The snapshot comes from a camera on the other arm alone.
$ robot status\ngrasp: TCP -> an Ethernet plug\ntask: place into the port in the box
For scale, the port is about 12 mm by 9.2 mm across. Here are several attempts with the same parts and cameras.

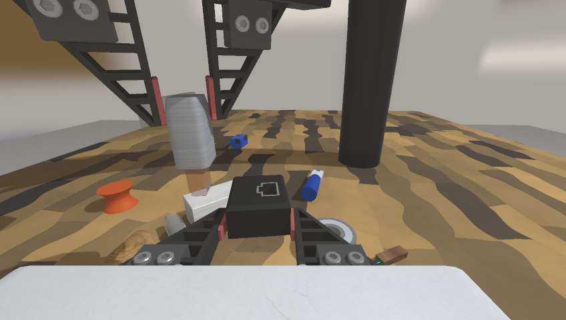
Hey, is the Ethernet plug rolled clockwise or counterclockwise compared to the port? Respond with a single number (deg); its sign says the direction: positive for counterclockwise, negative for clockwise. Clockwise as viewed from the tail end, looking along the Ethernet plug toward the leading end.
-2
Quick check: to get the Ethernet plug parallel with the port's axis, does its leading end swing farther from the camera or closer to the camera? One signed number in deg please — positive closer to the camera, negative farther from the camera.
0
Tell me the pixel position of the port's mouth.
(269, 188)
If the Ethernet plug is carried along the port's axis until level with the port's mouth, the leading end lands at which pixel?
(202, 190)

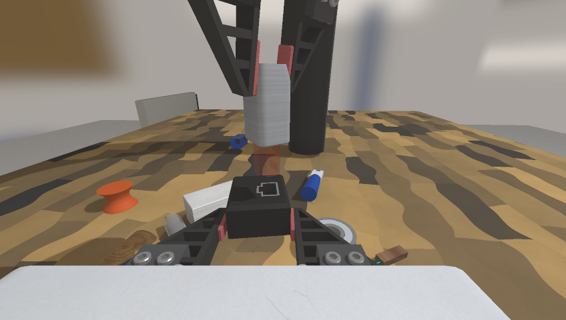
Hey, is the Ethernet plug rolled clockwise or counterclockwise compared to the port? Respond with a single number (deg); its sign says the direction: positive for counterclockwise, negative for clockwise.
25
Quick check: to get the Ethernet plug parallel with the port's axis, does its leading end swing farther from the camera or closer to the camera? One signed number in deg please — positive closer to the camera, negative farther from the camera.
0
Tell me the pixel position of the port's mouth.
(269, 188)
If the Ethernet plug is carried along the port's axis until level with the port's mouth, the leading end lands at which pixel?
(268, 194)

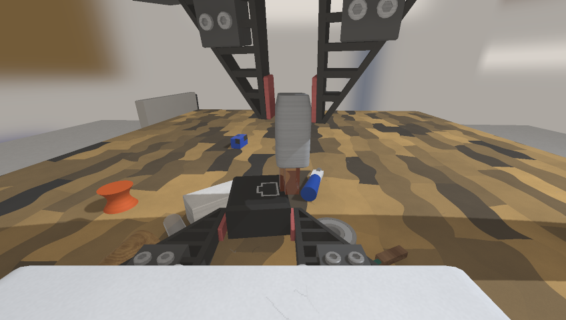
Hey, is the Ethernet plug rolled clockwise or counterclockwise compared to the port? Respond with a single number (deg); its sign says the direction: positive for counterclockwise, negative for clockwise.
-1
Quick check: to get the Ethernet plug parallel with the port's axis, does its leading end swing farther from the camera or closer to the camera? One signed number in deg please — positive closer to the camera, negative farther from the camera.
0
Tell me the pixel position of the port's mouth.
(269, 188)
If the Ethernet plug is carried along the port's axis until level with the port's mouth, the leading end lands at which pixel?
(290, 190)

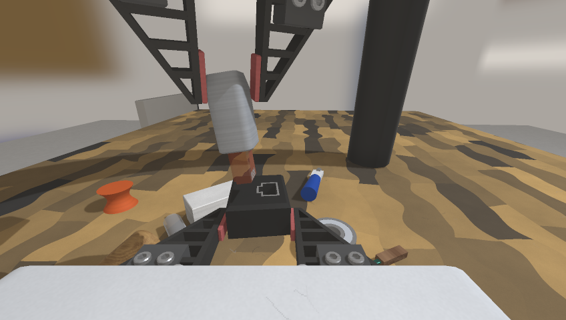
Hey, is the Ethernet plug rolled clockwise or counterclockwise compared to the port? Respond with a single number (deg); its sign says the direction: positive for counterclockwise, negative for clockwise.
-9
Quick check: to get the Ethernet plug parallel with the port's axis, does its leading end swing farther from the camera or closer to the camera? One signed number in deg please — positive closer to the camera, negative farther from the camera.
-6
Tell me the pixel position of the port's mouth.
(269, 188)
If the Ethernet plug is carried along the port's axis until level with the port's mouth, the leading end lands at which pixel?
(248, 196)

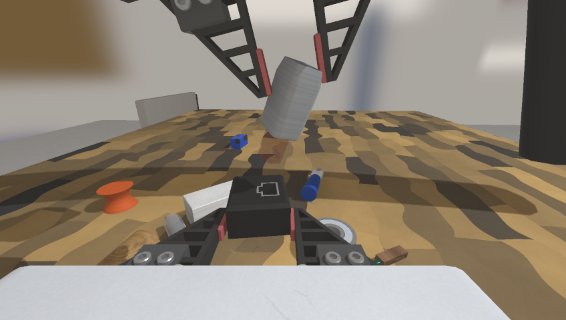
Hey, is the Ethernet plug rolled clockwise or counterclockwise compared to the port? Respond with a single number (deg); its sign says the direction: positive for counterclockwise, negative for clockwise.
22
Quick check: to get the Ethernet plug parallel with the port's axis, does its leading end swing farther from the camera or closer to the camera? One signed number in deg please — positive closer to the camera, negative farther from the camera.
9
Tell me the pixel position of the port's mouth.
(269, 188)
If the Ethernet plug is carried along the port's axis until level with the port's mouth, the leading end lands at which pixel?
(269, 184)

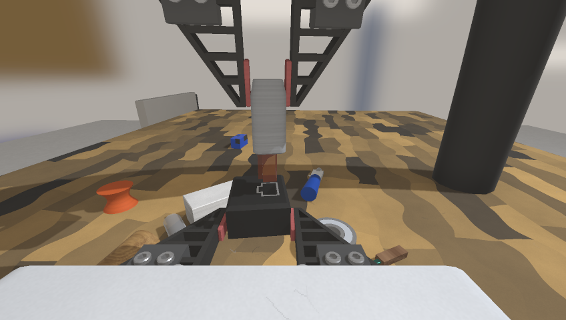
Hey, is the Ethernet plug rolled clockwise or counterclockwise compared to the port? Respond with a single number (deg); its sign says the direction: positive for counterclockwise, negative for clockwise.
0
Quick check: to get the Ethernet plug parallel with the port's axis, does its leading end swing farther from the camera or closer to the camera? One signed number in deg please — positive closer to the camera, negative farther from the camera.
0
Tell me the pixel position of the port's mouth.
(269, 188)
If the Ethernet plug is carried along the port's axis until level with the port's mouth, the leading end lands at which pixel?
(269, 188)

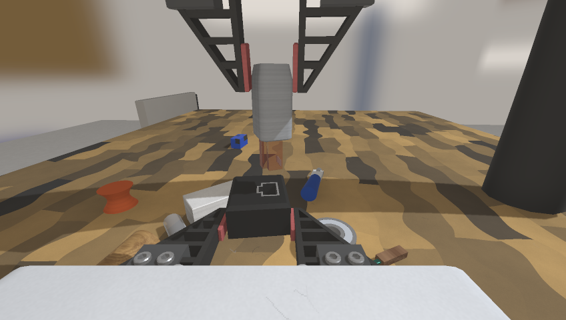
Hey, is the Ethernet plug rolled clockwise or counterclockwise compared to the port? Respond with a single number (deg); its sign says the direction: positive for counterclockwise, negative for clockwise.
14
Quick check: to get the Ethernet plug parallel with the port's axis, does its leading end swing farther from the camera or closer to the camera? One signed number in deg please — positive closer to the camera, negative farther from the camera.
0
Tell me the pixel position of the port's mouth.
(269, 188)
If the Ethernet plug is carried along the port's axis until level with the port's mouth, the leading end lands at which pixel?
(272, 188)

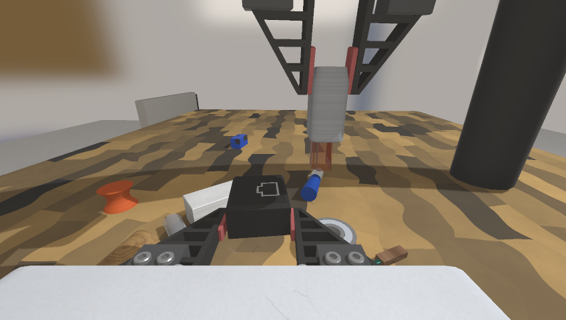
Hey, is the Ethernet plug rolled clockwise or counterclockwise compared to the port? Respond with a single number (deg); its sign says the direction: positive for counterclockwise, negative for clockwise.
-4
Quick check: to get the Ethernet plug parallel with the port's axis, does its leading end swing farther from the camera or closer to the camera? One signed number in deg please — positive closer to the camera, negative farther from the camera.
0
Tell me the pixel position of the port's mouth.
(269, 188)
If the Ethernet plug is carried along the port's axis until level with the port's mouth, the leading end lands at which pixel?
(319, 187)
